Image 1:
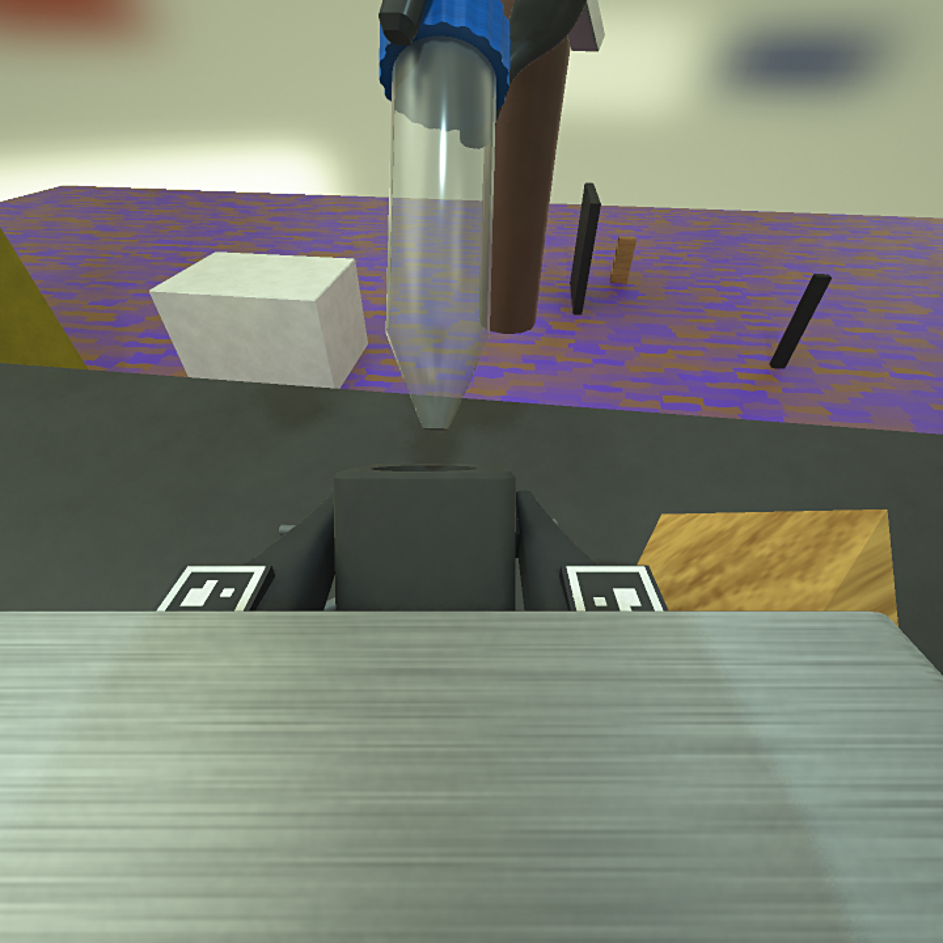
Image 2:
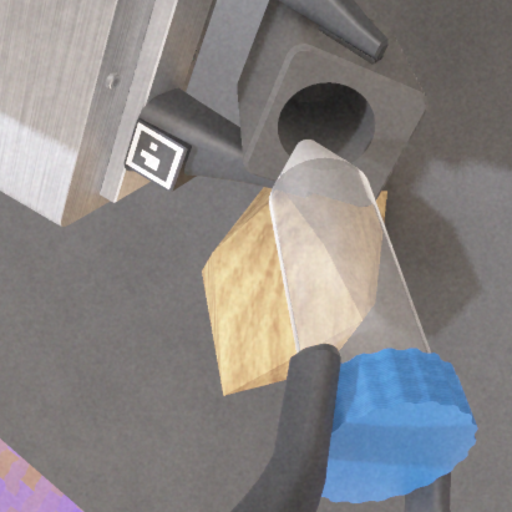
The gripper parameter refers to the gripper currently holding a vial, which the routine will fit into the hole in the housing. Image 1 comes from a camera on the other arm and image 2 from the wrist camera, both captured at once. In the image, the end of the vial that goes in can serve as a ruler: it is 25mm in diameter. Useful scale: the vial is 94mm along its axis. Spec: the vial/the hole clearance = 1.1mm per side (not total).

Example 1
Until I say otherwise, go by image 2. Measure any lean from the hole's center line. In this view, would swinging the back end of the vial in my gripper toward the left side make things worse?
No

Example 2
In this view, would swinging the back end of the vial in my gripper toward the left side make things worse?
No

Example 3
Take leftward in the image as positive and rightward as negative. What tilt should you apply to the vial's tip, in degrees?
-2°

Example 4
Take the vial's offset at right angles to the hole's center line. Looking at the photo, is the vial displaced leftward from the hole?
Yes

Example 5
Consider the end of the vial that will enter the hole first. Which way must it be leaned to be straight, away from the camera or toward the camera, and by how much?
Away from the camera, 3°

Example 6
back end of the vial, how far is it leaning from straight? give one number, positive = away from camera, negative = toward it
+3°

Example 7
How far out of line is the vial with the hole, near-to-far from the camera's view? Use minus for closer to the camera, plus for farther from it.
-1 mm

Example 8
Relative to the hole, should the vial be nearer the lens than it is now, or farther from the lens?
Farther

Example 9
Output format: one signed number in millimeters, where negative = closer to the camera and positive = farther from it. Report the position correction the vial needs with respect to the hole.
1
